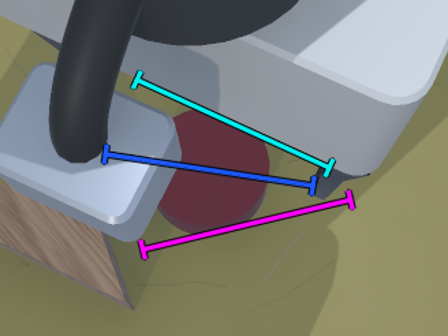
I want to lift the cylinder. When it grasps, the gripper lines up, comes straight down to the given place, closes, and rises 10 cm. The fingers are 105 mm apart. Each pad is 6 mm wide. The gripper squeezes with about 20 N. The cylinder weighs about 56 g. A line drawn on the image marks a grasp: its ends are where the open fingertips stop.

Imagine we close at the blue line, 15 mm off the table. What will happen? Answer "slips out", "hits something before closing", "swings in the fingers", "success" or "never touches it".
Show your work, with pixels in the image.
Open fingertips: (105, 154) and (313, 185)
Way in: clear.
The fingers overlap it by 6 mm from their tips.
Width at the pads: 60 mm
Once gripped, the pads press on it head-on.
Weight: about 56 g
Center of mass: (207, 172), 1 mm horizontally from the middle of where it's gripped
The pads can hold that.
Answer: success
